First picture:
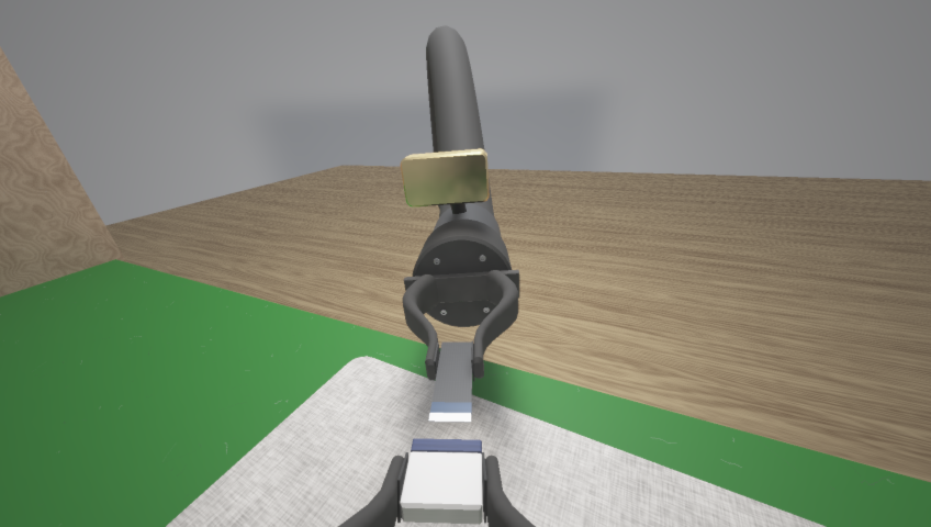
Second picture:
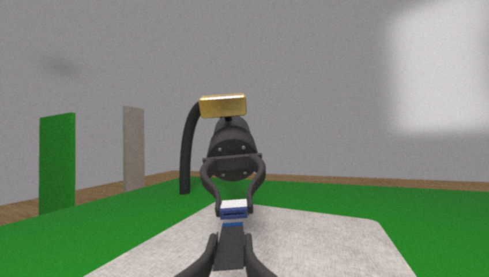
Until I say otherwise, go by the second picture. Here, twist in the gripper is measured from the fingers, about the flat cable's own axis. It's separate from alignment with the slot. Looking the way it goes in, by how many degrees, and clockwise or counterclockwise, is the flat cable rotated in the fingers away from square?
It's rotated 4° counterclockwise away from square.

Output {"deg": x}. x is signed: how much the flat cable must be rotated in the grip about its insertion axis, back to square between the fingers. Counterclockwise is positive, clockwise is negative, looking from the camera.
{"deg": -4}
